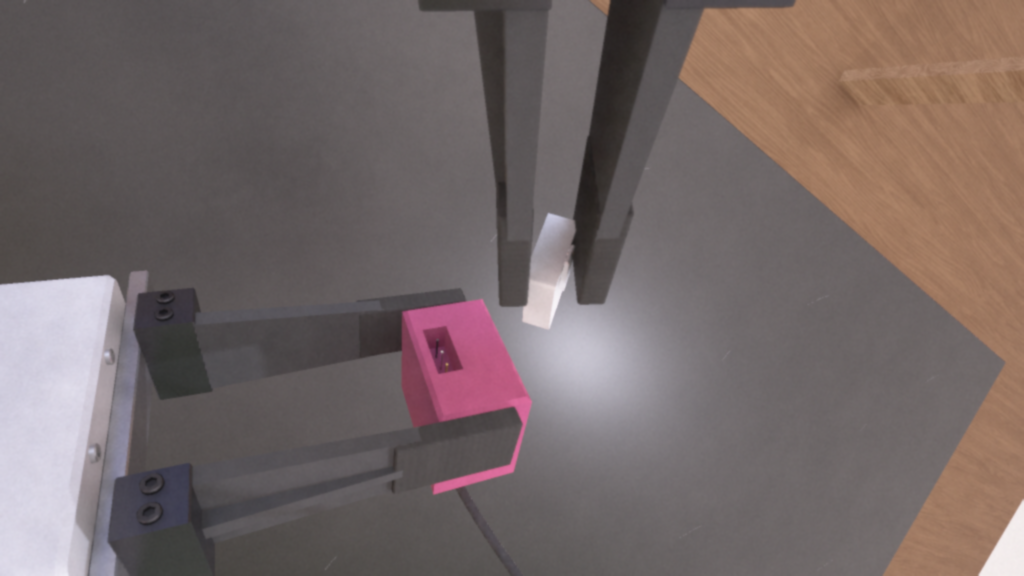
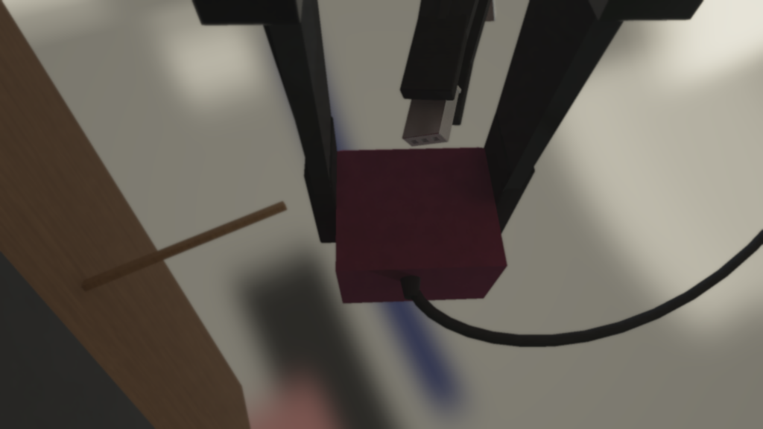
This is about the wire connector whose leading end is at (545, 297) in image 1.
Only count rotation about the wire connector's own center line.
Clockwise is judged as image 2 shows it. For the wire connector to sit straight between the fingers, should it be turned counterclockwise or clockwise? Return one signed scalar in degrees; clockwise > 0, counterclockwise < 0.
21
